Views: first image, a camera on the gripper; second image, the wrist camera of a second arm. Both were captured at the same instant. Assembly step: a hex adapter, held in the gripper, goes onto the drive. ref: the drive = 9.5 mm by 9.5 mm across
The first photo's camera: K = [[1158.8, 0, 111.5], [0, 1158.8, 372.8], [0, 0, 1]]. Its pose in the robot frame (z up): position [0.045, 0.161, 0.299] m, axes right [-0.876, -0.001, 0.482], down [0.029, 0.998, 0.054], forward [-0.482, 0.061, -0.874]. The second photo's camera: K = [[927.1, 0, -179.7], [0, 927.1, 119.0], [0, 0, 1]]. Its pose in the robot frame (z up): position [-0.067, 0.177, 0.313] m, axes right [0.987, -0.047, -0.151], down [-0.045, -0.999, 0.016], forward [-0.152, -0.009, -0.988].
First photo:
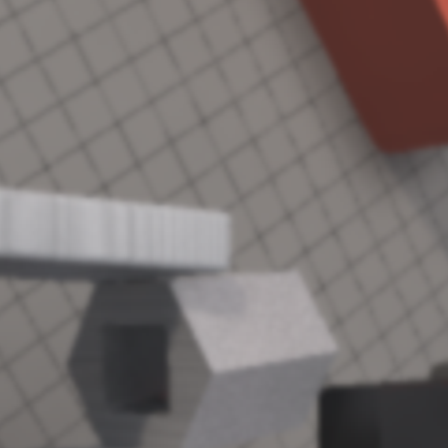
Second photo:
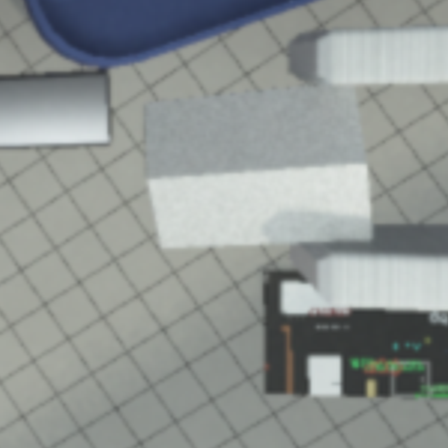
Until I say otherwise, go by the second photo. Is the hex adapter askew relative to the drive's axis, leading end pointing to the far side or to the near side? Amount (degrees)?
6° to the far side
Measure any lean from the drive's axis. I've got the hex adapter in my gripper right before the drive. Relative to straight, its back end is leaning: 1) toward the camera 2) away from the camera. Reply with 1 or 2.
1
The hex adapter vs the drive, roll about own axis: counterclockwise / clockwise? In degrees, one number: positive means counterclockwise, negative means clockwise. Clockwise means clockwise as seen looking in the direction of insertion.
-2
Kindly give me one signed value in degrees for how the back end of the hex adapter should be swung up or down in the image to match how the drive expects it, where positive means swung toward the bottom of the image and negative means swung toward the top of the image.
+4°
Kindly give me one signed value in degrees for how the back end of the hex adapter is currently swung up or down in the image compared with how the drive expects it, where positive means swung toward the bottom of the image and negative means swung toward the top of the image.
-4°
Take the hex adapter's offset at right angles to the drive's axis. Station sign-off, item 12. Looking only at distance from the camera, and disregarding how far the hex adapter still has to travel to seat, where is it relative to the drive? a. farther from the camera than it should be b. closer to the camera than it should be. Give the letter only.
a
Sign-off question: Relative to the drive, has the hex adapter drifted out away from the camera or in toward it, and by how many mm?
Out away from the camera, 9.4 mm
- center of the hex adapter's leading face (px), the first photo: (264, 348)
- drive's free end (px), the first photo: (347, 425)
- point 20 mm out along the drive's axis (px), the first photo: (234, 437)
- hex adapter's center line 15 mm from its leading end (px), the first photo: (187, 360)
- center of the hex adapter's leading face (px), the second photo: (155, 172)
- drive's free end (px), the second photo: (109, 106)
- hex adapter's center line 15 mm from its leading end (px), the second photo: (278, 162)
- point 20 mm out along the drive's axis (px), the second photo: (282, 98)
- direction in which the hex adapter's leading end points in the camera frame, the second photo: [-0.89, 0.10, 0.44]
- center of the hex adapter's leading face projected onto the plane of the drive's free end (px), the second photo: (115, 172)
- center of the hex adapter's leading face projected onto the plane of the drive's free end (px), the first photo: (291, 347)
